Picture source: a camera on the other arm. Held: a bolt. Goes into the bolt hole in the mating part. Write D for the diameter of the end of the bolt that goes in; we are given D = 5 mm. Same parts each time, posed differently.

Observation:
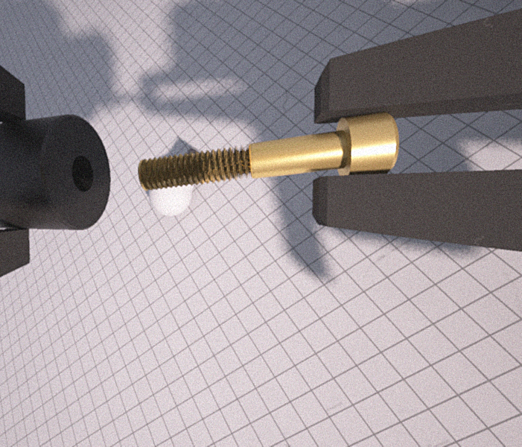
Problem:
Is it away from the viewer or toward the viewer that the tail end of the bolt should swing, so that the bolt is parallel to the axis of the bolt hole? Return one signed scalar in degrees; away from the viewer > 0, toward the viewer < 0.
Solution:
-3.0
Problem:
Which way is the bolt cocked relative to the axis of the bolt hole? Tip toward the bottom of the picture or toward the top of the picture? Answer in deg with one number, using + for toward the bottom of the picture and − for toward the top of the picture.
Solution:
4.4

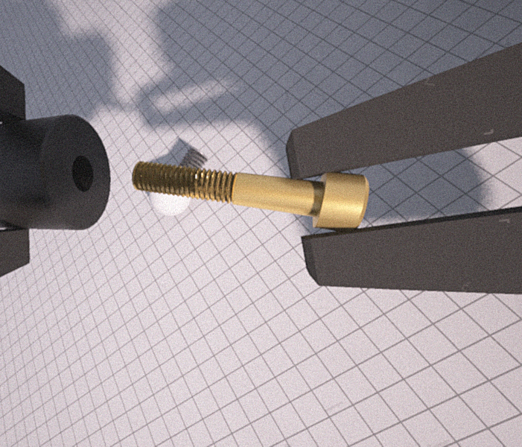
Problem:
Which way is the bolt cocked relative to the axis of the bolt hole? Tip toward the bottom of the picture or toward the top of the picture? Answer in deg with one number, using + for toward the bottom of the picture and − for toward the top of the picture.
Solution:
-9.0

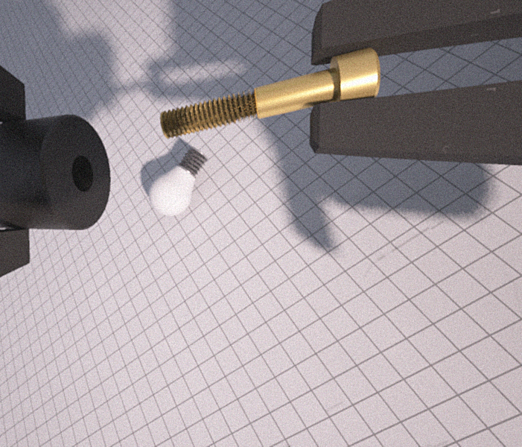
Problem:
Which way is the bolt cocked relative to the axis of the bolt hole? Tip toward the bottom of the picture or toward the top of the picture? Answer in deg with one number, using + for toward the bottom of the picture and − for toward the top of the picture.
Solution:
6.9

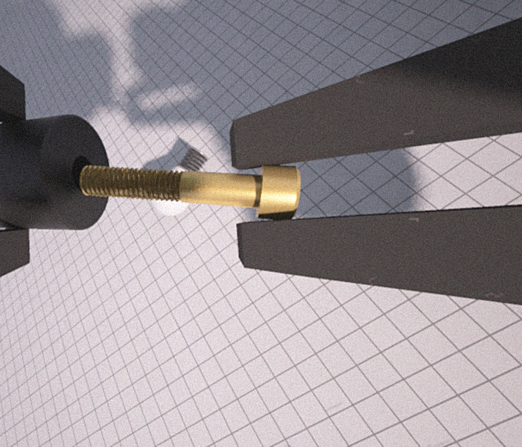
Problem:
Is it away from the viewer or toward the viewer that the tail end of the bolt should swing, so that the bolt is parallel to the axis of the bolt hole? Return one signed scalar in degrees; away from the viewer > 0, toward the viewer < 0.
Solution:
-6.2
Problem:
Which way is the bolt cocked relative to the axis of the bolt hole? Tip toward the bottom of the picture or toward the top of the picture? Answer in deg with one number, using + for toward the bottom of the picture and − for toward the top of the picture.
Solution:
-5.7
